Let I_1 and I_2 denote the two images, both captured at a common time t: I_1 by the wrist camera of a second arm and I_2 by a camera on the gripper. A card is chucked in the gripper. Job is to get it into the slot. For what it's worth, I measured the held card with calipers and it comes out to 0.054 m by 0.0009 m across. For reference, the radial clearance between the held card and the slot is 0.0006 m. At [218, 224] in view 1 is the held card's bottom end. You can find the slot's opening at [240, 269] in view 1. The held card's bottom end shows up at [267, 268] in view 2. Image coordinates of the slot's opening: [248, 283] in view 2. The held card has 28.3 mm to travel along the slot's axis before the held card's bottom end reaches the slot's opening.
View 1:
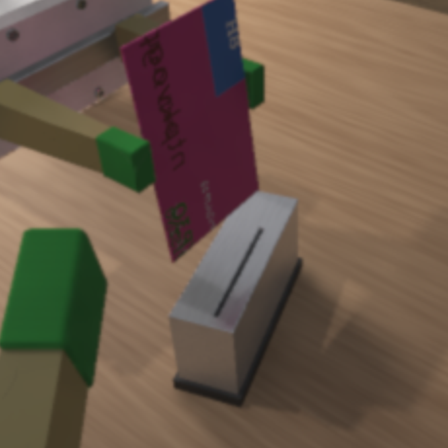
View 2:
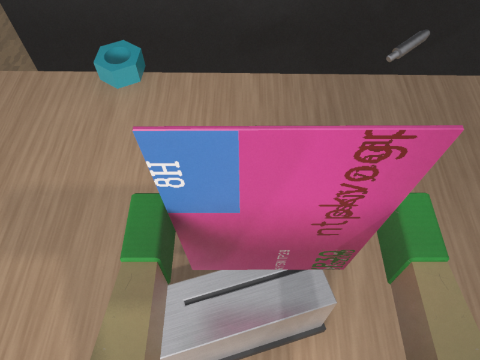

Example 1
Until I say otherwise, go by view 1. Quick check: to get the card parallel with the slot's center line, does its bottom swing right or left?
Left

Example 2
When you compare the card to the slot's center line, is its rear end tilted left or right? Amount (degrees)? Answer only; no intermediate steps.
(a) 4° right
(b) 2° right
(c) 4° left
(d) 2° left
c

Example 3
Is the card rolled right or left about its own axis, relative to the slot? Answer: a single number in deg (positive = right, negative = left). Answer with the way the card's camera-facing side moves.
-17

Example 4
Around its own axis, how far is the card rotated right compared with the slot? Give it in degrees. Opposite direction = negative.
-17

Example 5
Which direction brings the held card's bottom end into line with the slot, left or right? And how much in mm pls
7.5 mm right

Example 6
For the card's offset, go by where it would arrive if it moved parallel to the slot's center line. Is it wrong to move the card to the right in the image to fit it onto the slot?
No

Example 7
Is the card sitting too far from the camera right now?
No

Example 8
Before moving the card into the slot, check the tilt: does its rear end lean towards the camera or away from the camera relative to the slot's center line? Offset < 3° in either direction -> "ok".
Away
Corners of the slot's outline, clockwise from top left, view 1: [259, 228], [263, 229], [218, 316], [212, 314]
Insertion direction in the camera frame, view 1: [0.02, 0.77, 0.64]
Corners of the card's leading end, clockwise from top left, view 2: [196, 267], [339, 267], [339, 269], [196, 270]
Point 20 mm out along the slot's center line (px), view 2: [248, 266]
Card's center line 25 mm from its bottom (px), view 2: [272, 246]
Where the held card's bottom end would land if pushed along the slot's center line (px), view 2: [264, 293]
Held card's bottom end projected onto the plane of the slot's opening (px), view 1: [222, 274]
